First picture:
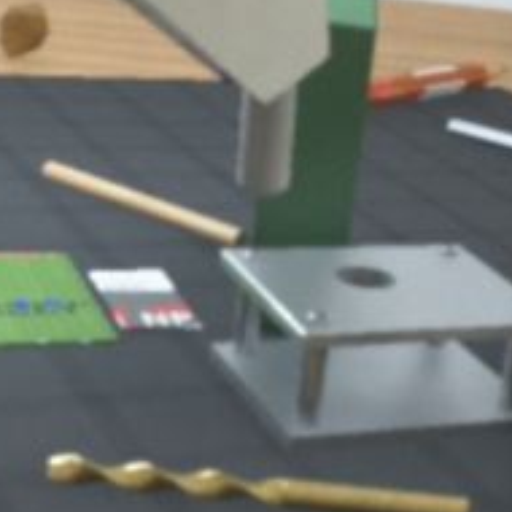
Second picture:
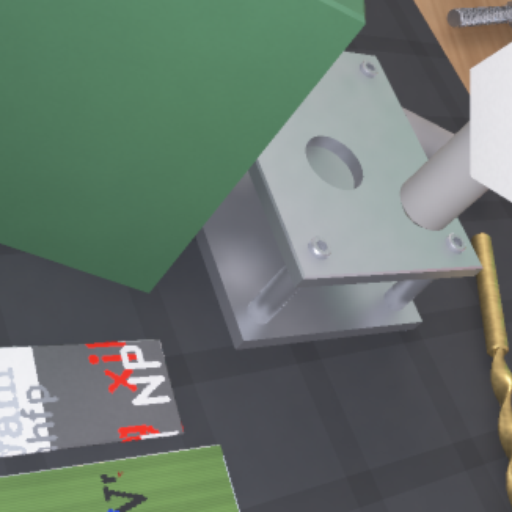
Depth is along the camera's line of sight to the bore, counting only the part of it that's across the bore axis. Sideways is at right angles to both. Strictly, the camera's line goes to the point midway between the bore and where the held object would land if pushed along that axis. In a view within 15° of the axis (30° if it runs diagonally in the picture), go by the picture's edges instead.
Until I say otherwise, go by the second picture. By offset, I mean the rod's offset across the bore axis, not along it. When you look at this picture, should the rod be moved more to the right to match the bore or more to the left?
left
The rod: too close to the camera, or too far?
Too close
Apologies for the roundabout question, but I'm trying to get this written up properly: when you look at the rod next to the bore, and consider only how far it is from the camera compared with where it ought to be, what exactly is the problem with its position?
It's too close to the camera
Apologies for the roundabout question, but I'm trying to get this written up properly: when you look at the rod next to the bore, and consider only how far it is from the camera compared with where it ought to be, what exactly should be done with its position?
Move it farther from the camera
